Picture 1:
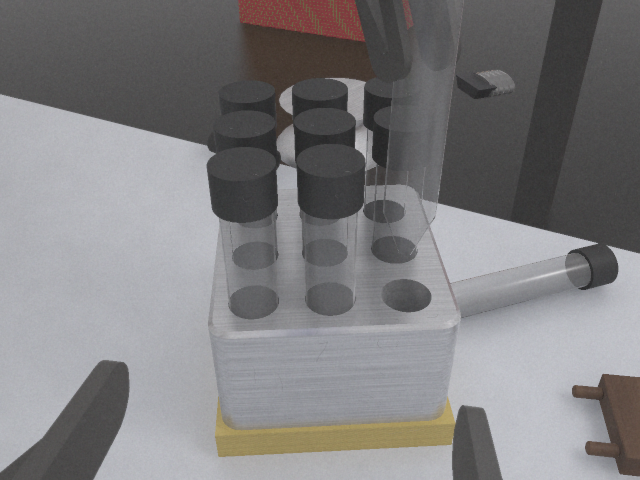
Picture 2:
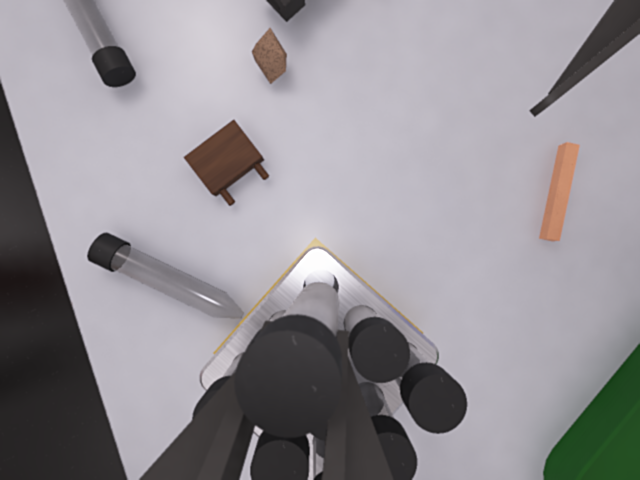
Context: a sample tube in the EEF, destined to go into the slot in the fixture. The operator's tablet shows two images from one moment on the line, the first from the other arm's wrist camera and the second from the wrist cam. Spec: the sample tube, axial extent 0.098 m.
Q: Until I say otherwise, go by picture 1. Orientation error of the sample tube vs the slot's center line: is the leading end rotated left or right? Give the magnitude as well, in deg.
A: 1 degree left
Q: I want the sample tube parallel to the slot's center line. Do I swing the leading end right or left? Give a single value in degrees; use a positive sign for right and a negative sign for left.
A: 1
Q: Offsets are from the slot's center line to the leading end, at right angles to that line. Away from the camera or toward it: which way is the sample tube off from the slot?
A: away
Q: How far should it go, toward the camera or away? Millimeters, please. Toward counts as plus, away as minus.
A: +1.5 mm
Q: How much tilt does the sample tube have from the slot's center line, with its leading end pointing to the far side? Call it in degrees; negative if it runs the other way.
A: -5
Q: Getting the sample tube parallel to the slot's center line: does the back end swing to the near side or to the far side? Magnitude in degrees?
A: 5 degrees to the near side
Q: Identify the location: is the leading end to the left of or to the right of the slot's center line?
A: Left
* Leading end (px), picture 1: (405, 252)
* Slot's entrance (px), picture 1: (406, 295)
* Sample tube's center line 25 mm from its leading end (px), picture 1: (412, 184)
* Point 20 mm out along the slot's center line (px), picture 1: (410, 249)
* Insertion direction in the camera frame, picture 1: [0.01, 0.81, 0.59]
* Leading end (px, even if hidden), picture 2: (321, 296)
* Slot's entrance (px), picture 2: (320, 287)
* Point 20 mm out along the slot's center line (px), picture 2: (321, 291)
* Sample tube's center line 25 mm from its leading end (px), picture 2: (316, 307)
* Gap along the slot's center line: 17.4 mm
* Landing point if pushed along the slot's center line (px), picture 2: (320, 291)
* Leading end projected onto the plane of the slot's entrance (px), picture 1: (401, 291)
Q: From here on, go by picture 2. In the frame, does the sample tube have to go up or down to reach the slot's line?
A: It has to go up in the frame.
